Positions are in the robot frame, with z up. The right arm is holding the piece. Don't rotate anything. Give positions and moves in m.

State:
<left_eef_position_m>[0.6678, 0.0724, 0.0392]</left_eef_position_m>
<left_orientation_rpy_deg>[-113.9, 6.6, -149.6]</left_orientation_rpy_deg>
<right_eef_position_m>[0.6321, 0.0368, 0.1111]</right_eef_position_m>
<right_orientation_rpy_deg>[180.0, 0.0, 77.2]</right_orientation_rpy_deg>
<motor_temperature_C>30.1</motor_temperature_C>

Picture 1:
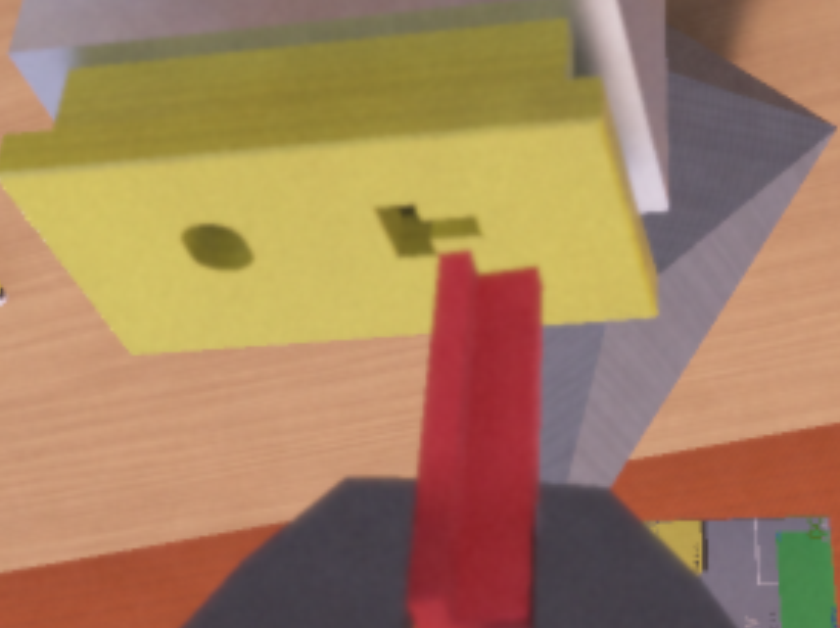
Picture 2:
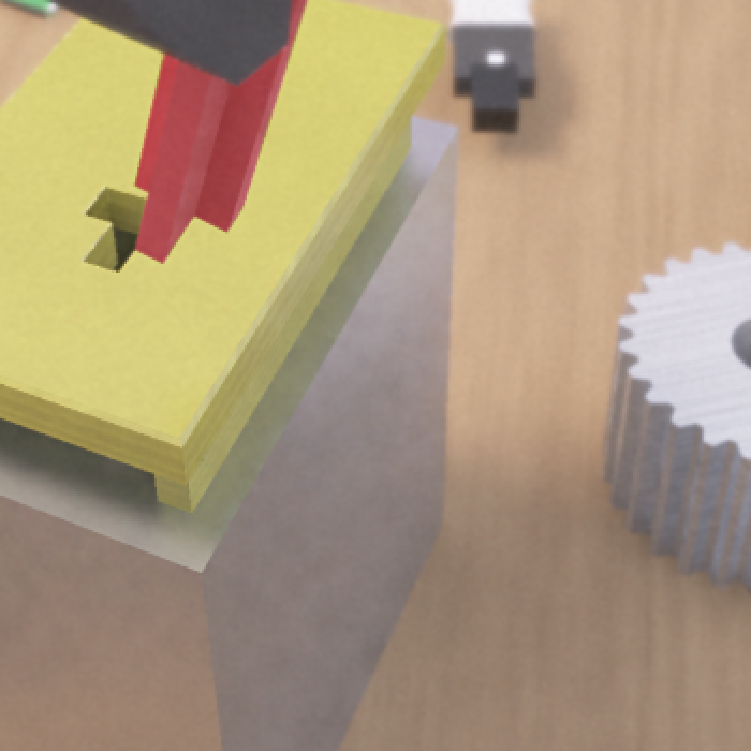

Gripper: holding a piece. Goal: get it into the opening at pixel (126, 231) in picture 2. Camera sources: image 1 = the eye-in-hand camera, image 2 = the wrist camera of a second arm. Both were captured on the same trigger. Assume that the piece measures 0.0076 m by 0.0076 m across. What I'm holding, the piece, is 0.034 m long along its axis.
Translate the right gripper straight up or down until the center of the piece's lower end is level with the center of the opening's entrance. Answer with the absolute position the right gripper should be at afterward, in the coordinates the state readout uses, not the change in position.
[0.6321, 0.0368, 0.0994]
